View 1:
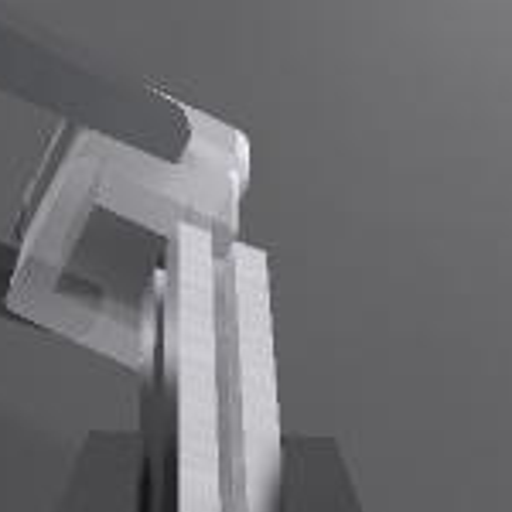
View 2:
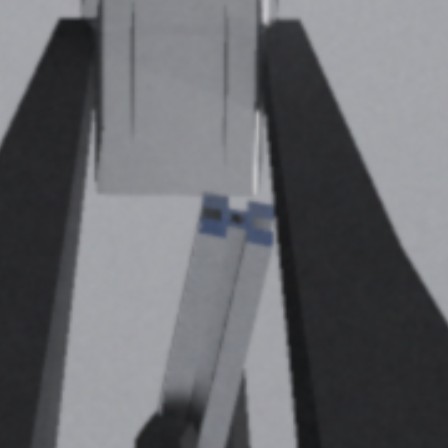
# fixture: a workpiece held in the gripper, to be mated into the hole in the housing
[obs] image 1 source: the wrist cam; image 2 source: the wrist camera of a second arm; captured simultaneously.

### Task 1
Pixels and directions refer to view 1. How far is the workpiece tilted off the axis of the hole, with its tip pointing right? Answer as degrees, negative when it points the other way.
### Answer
-3
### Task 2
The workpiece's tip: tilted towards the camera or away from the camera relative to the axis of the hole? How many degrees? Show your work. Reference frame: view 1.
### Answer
Tip at (203, 273)
30 mm back along its center line: (207, 446)
If it were straight, that would be at (198, 390)
The difference has a component of 58.0 px away from the camera
At about 9.81 px/mm, that's 58.0 / 9.81 = 5.9 mm
Its back end leans asin(5.9 / 30) = 11° that way, so its tip points towards the camera
=> 11° towards
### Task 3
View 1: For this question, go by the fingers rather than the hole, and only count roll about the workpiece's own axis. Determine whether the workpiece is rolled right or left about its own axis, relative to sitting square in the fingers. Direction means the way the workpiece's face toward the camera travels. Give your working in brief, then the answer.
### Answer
Across its tip, its midline runs from (160, 258) to (246, 288)
Square in the fingers, that would run from (156, 273) to (250, 274)
So it's rolled about 22° right
=> right
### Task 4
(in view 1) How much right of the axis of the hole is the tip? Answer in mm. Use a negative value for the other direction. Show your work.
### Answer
Tip at (203, 273), hole at (120, 270)
Gap along the axis ≈ 12.1 mm
Pushed straight in, it lands at (205, 235)
Its miss has a component of 80.6 px right
Scale that way ≈ 8.85 px/mm
Offset = 80.6 / 8.85 = 9.1 mm
=> 9.1
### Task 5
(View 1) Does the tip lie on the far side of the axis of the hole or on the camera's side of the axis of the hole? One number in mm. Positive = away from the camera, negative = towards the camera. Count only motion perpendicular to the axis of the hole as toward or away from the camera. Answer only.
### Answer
-5.2
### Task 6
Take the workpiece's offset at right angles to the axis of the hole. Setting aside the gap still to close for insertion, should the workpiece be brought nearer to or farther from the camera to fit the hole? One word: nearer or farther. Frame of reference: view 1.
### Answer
farther
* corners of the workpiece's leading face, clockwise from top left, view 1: (178, 220), (265, 252), (227, 324), (142, 294)
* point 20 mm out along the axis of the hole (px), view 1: (110, 338)
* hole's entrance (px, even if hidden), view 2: (178, 158)
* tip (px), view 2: (237, 218)
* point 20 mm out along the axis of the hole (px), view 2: (177, 295)
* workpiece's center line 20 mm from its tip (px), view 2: (210, 335)
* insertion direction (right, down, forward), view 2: [0.00, -0.96, -0.27]
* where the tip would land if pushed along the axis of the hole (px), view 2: (239, 137)
